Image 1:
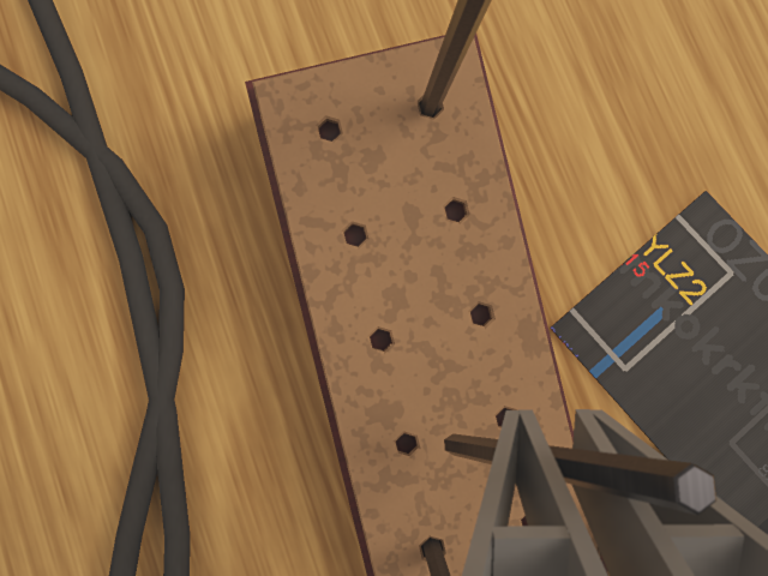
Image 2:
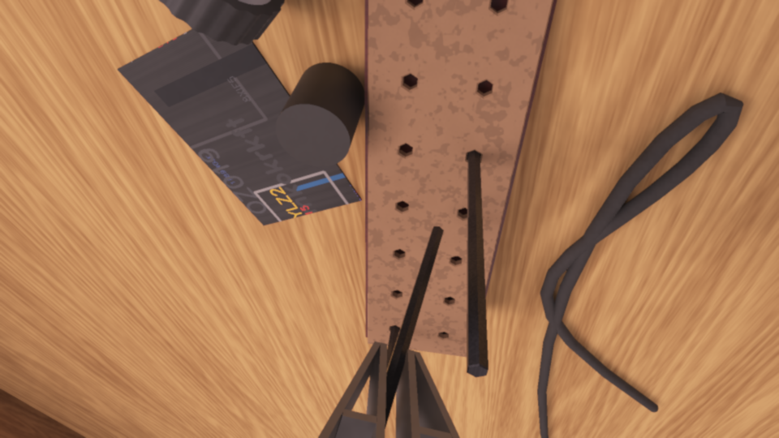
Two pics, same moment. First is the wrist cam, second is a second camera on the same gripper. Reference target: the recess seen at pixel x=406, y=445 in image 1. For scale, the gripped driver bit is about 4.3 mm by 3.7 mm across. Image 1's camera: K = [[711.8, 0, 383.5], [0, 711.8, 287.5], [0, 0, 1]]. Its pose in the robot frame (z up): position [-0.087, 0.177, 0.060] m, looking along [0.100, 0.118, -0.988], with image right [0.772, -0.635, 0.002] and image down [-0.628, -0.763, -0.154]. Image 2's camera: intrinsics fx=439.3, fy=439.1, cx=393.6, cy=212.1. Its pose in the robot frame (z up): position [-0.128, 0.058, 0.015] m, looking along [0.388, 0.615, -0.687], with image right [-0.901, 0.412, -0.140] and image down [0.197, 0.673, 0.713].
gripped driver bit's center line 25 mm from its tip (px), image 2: (420, 287)
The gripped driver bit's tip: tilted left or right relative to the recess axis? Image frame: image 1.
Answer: left
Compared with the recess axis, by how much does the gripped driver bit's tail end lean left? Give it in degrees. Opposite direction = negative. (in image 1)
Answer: -6
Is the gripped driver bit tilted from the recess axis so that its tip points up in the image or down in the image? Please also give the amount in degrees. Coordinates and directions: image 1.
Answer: down, 10 deg
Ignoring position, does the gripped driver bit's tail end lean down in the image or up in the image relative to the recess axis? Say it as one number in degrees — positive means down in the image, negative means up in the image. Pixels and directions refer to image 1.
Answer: -10
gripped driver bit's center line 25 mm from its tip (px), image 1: (489, 451)
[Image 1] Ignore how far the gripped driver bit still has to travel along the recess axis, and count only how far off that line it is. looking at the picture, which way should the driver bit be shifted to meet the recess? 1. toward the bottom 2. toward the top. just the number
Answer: 1
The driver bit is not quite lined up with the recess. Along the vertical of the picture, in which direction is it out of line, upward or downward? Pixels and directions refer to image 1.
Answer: Upward
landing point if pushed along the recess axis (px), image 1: (446, 433)
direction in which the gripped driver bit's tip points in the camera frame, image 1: [-0.15, 0.17, 0.97]
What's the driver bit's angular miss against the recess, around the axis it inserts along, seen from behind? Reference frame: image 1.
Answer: 13 degrees clockwise
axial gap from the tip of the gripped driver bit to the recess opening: 10.4 mm
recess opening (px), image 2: (464, 214)
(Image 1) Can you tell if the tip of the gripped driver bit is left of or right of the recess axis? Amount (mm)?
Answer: right, 8.6 mm
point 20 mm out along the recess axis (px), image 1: (414, 468)
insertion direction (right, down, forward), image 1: [-0.04, 0.00, 1.00]
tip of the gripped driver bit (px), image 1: (453, 444)
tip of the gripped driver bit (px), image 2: (437, 229)
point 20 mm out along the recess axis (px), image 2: (463, 250)
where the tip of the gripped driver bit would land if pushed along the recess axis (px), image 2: (439, 211)
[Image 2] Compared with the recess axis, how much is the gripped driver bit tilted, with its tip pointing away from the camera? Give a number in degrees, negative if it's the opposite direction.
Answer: -7
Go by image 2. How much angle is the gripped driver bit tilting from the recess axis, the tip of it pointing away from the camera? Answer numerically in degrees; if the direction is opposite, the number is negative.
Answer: -7
